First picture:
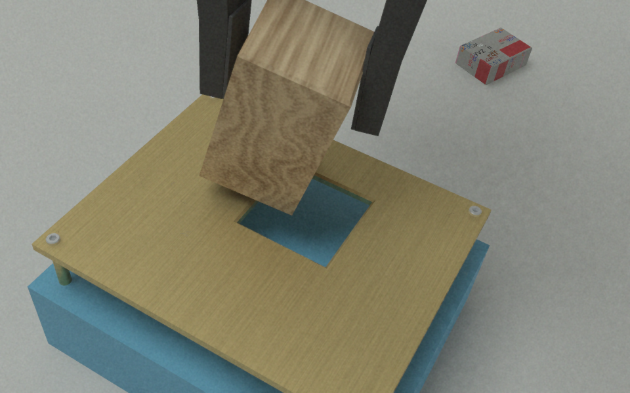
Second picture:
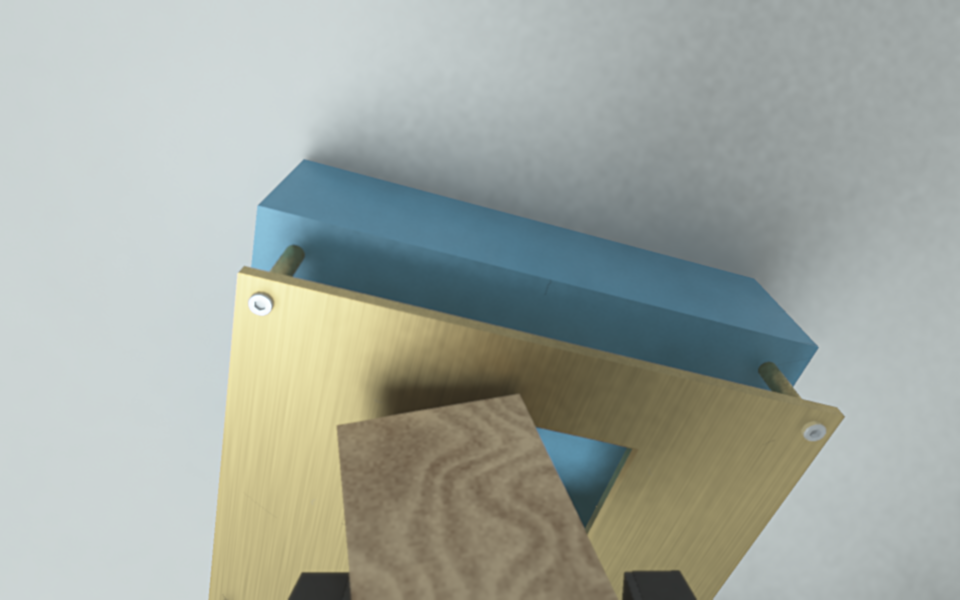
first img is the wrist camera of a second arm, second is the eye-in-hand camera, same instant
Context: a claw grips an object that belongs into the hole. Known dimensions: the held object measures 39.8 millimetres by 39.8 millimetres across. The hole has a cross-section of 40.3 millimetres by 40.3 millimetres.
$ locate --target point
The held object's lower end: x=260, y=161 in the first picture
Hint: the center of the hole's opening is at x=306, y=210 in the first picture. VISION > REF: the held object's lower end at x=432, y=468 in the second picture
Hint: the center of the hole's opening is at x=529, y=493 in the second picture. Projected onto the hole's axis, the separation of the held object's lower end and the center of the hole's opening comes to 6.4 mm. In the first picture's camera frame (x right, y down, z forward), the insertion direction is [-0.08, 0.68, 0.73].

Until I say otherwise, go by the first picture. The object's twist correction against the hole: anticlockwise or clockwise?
The twist correction is clockwise.
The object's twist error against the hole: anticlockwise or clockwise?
The twist error is anticlockwise.
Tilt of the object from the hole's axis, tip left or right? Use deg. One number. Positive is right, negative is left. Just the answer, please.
-13
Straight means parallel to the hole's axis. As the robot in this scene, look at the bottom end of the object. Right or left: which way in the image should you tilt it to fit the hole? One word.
right
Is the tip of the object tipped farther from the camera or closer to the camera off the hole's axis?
Farther
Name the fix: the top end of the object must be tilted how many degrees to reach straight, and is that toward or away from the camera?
8 degrees away from the camera
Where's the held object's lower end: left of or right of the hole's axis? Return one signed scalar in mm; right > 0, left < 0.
-20
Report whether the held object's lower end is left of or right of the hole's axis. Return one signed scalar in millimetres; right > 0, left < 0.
-20
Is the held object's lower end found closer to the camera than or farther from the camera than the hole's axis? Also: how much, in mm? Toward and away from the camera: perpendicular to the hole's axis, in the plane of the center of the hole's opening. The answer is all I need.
20 mm farther
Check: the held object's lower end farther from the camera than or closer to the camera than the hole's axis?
Farther
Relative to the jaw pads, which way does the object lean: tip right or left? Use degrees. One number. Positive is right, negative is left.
-14
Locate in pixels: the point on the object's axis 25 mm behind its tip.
x=276, y=124
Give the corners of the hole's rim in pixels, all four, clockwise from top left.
x=289, y=161, x=372, y=200, x=325, y=265, x=236, y=220
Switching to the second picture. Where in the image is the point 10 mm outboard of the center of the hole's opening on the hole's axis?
x=533, y=524
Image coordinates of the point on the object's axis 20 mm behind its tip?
x=451, y=541
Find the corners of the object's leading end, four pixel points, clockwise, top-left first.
x=342, y=424, x=512, y=395, x=505, y=505, x=359, y=536
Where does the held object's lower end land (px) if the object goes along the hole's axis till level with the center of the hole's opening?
x=434, y=450
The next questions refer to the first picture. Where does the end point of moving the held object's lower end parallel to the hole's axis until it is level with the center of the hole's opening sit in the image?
x=260, y=172
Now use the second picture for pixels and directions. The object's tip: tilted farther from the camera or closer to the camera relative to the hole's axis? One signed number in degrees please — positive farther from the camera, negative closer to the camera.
-5
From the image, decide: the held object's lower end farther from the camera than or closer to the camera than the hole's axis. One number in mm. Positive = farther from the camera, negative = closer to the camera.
-15
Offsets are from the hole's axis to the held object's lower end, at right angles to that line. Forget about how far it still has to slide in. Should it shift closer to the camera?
No
